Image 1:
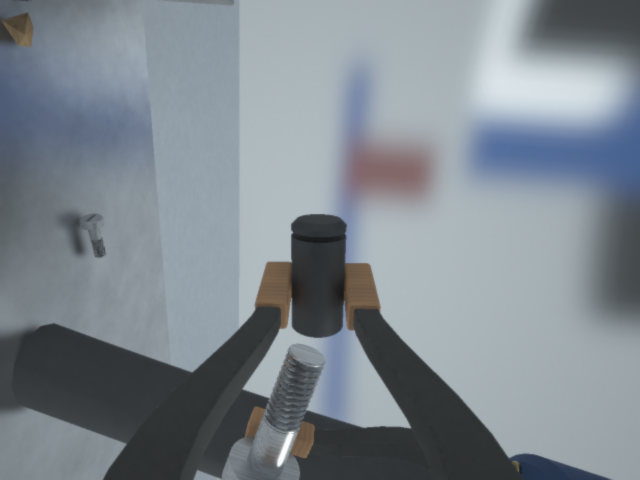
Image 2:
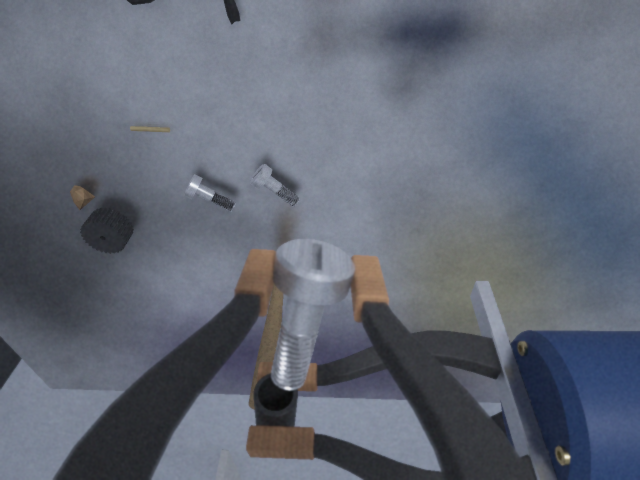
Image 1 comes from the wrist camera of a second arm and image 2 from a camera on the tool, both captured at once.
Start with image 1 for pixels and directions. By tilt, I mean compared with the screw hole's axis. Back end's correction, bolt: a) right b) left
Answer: a

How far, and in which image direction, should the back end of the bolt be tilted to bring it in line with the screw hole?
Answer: 19° to the right

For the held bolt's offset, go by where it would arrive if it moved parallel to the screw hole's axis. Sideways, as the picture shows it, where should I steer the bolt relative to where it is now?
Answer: Further right

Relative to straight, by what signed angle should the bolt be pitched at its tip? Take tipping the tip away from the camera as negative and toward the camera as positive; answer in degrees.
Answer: +7°

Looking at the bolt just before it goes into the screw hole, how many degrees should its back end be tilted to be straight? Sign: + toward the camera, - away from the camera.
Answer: -7°

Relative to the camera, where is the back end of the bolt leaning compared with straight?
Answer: Toward the camera

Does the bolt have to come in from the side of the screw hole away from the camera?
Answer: No
